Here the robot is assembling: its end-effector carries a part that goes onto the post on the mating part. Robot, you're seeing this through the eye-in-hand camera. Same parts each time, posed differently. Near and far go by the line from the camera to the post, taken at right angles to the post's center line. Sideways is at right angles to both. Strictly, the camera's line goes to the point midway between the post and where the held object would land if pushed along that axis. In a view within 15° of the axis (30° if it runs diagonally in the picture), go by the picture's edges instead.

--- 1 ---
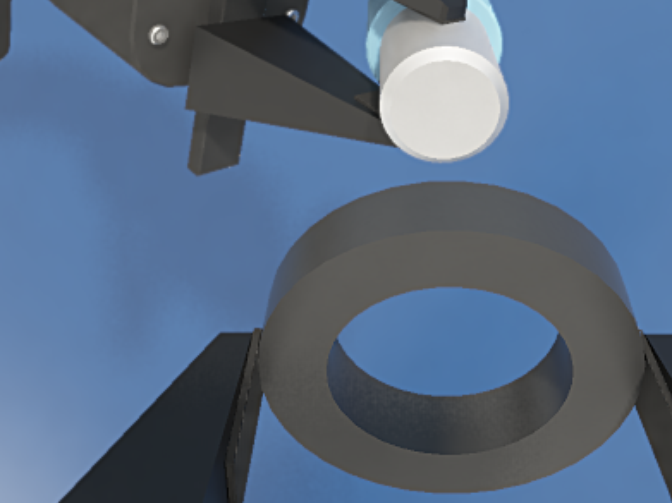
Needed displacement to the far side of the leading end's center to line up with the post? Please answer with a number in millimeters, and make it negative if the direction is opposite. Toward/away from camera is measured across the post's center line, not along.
3.5

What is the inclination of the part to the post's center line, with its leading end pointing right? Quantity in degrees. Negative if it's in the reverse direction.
3

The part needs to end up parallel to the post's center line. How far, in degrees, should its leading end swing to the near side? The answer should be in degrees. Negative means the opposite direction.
-7
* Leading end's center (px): (445, 320)
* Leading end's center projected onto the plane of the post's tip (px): (420, 97)
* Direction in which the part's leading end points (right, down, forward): [0.04, -0.48, 0.88]

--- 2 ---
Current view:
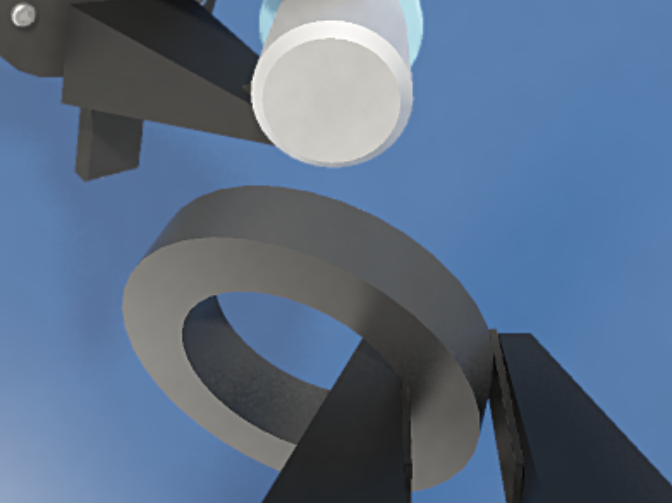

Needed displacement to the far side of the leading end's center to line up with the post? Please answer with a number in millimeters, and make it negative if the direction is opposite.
-11.8

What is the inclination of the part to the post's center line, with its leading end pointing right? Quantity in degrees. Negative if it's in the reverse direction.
16

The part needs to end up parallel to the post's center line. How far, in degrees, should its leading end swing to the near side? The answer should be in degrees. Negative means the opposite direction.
-14
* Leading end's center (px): (318, 320)
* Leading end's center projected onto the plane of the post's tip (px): (333, 171)
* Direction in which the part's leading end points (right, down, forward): [0.31, -0.53, 0.79]

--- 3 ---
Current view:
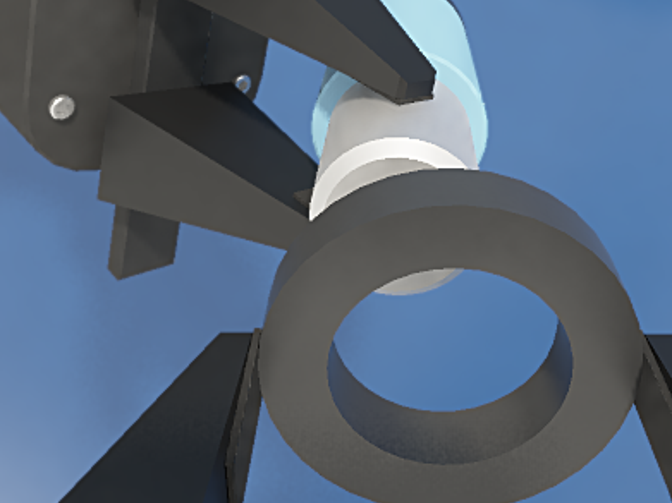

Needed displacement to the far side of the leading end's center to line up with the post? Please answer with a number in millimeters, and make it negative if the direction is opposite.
-3.1

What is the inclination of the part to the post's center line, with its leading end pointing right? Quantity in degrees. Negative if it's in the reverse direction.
-2

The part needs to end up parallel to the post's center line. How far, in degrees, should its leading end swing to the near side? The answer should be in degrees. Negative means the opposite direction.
-3
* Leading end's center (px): (444, 323)
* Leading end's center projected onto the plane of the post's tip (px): (438, 245)
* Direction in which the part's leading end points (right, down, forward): [0.01, -0.35, 0.94]

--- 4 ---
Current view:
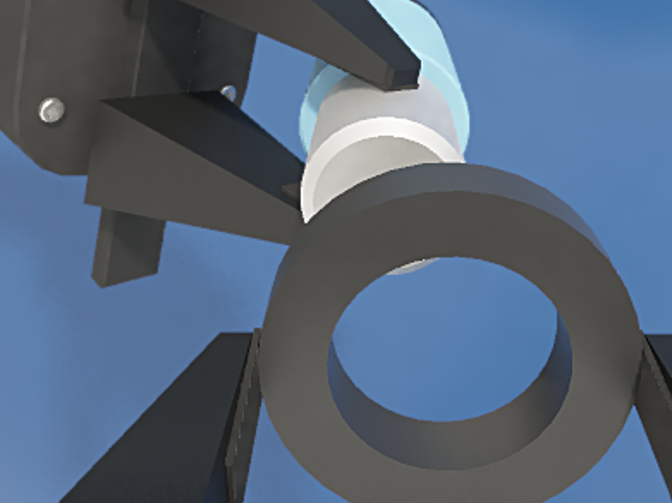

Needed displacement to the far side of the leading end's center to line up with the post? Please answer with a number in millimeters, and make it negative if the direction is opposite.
-5.9

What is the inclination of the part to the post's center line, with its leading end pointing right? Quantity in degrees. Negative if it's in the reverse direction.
0

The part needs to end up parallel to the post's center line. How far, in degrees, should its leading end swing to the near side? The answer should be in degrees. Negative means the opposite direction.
0
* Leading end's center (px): (443, 325)
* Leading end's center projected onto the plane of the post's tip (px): (432, 239)
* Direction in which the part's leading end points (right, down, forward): [0.00, -0.25, 0.97]

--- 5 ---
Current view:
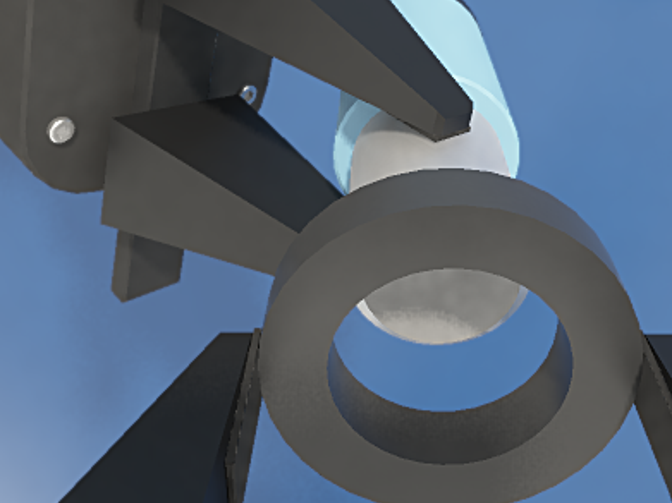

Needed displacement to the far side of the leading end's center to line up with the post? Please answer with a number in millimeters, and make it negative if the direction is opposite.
0.0

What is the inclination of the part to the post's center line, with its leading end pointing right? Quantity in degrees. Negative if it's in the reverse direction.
0

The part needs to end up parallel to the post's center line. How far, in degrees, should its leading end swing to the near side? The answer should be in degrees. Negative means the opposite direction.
0
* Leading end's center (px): (444, 323)
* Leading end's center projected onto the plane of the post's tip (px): (438, 277)
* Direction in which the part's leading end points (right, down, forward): [0.01, -0.35, 0.94]

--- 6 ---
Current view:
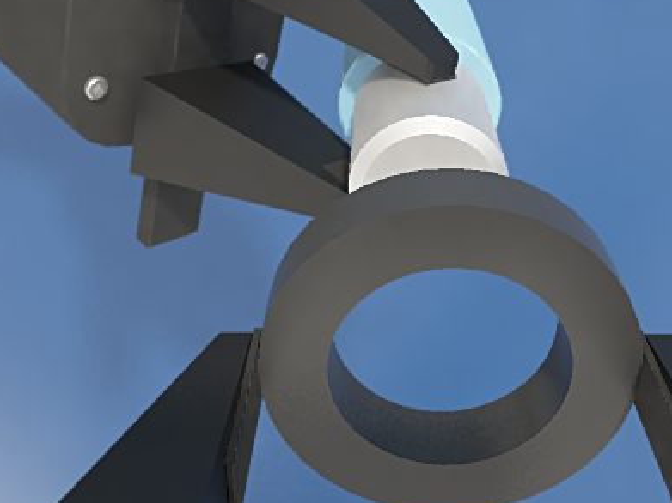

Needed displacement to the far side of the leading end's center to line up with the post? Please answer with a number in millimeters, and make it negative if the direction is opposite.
0.0

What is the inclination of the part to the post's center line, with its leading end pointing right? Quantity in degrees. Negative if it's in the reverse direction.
0

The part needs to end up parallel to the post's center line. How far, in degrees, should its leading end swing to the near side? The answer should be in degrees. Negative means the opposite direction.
0
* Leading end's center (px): (444, 323)
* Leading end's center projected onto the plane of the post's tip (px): (429, 195)
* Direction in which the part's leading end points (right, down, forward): [0.01, -0.35, 0.94]

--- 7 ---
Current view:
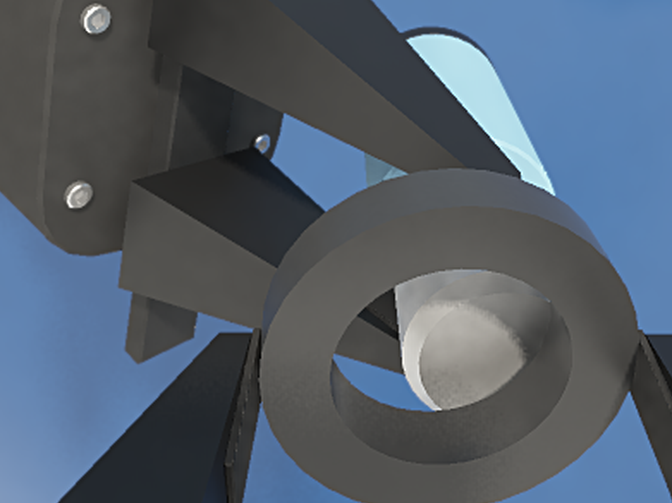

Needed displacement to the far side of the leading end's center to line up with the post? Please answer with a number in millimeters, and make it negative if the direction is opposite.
10.3

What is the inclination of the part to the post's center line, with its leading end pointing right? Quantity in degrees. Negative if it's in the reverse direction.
-3

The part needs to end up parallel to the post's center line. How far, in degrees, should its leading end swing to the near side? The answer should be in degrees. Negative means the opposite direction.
-1
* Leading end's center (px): (440, 323)
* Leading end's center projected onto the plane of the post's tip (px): (437, 306)
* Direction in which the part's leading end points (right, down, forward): [-0.10, -0.35, 0.93]

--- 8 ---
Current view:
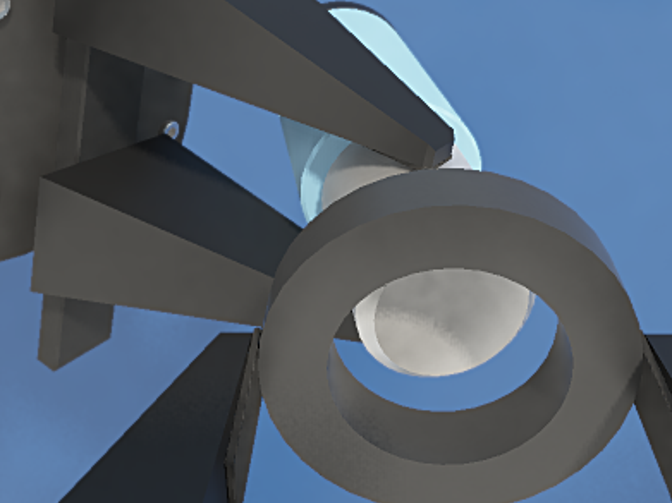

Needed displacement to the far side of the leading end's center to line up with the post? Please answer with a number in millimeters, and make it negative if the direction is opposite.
5.4

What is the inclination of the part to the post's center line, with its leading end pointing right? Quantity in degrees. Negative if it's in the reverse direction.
12

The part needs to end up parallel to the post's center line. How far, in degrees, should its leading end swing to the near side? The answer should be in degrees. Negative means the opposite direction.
5
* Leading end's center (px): (444, 323)
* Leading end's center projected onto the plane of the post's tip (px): (427, 286)
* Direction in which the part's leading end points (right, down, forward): [0.01, -0.35, 0.94]
